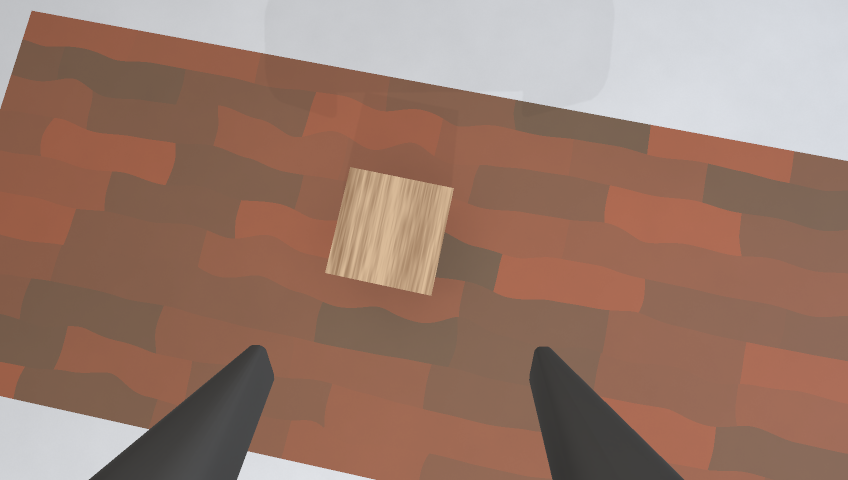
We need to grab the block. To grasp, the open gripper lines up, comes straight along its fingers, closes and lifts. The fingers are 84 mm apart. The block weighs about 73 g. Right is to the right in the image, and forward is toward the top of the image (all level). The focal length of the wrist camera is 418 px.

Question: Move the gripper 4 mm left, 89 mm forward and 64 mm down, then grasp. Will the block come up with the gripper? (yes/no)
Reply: no
